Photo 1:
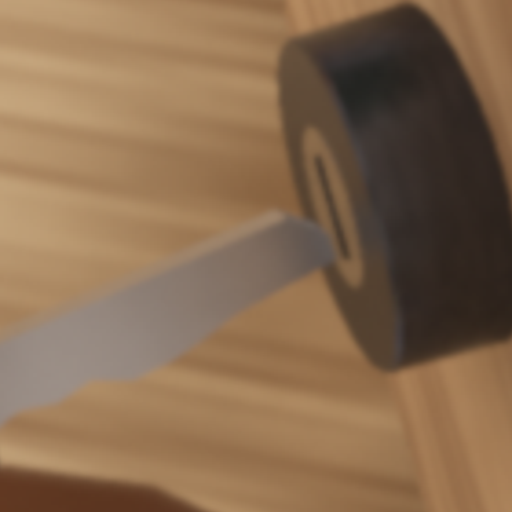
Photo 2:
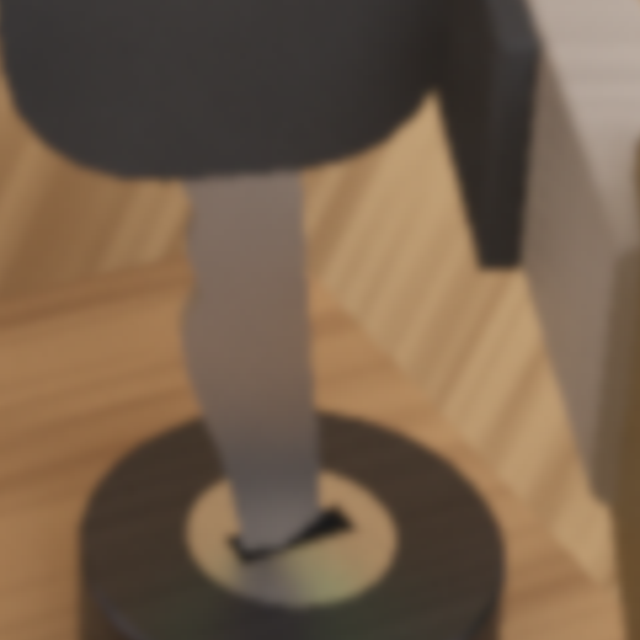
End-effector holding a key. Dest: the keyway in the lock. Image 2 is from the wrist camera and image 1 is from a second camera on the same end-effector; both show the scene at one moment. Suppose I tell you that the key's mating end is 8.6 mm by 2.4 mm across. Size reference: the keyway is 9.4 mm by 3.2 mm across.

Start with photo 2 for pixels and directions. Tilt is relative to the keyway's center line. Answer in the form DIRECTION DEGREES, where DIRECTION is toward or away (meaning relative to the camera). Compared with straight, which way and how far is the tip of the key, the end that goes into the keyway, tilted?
away 8
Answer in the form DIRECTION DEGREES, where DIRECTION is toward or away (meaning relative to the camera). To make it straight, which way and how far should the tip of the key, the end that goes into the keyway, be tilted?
toward 8
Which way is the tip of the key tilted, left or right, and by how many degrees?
Right, 4 degrees
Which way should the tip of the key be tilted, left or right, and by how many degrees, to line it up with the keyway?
Left, 4 degrees
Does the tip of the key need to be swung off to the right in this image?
No.
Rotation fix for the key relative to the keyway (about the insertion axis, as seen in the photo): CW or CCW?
CCW
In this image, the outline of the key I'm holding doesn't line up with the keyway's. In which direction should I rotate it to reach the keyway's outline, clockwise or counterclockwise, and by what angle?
Counterclockwise, 23°.
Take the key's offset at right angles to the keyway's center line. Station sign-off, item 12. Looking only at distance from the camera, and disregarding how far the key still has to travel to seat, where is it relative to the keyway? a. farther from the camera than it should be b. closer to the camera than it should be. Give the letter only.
b
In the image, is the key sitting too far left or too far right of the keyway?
Left
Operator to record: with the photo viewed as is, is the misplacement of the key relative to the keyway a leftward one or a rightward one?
Leftward
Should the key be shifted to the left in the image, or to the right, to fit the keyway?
It should be shifted to the right.
